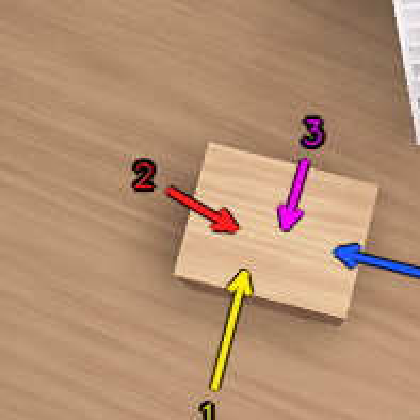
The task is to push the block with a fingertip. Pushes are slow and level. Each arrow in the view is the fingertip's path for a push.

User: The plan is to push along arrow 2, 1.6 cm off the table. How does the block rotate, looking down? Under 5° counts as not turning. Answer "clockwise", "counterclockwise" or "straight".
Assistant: straight
